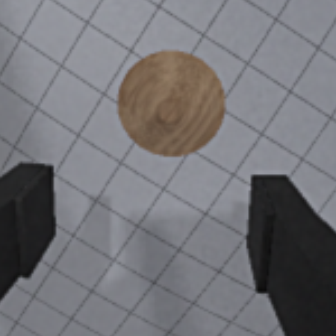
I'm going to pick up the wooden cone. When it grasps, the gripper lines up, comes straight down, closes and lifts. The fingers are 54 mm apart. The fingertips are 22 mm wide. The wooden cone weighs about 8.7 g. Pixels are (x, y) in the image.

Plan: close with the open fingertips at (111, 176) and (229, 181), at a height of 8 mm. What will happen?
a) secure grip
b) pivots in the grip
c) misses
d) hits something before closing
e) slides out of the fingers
c
